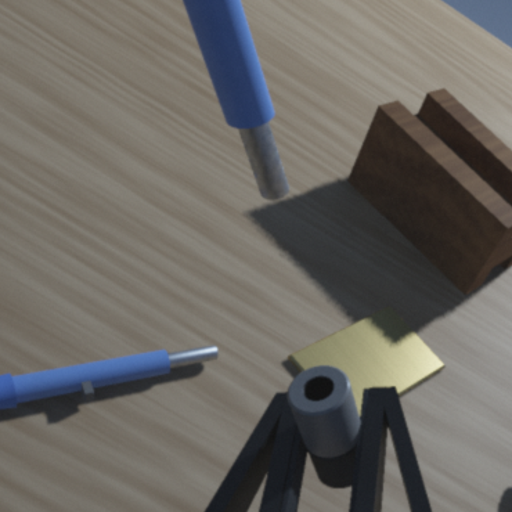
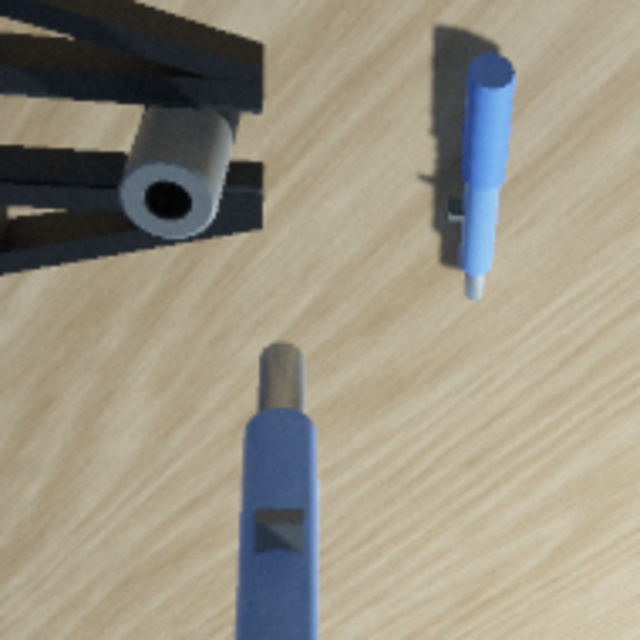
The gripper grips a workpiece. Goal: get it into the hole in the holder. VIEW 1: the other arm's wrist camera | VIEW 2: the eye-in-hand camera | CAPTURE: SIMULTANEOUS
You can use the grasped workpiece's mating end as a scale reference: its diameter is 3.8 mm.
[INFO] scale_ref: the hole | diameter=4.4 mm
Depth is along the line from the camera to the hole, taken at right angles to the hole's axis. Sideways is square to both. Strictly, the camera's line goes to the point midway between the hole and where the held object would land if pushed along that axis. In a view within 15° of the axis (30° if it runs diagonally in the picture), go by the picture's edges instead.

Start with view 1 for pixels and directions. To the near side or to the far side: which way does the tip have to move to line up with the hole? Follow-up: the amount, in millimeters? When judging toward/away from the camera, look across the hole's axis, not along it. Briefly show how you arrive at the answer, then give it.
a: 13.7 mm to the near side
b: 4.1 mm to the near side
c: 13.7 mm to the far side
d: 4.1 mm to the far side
View 1: tip at [275, 192], hole at [318, 388]
View 2: tip at [282, 358], hole at [167, 200]
Let g be the gap along the axis, d the offset away from view 1's camera, and s the offset to the right in view 1
s ≈ 2.5 mm
In view 1 it looks 27.4 mm out along the axis: 0.61 g + 0.79 d - 0.01 s = 27.4
In view 2 it looks 10.7 mm out along the axis: 0.56 g - 0.46 d + 0.69 s = 10.7
Solving: g = 27.3 mm, d = 13.7 mm
=> a
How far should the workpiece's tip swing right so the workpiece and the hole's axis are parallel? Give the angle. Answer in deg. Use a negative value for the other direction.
-1
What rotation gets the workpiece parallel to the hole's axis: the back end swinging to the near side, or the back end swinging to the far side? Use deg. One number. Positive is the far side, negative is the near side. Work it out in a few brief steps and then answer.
Tip at [275, 192]
20 mm back along its center line: [229, 53]
If it were straight, that would be at [235, 60]
The difference has a component of 9.3 px to the far side
At about 4.38 px/mm, that's 9.3 / 4.38 = 2.1 mm
Its back end leans asin(2.1 / 20) = 6° that way, so its tip points to the near side
=> -6
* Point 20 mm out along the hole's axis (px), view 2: [133, 317]
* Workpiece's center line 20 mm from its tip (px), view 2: [279, 496]
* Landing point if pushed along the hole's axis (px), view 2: [311, 196]
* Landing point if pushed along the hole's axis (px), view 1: [314, 320]
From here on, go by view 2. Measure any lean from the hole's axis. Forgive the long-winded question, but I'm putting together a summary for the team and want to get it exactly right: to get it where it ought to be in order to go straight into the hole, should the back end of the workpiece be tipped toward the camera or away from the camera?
Away
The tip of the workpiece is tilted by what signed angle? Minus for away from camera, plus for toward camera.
-4°
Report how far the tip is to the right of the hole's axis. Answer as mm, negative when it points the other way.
13.1
